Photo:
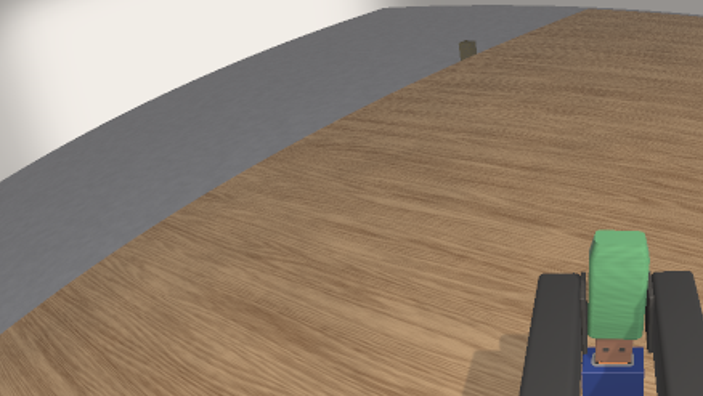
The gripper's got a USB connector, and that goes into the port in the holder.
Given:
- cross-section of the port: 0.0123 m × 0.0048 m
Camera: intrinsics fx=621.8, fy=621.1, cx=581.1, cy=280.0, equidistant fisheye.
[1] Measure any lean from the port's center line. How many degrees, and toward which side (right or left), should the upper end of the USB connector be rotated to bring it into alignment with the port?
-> 3° to the left

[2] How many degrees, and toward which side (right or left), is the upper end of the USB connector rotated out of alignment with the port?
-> 3° to the right

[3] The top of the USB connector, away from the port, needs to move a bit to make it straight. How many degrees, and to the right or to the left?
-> 3° to the left
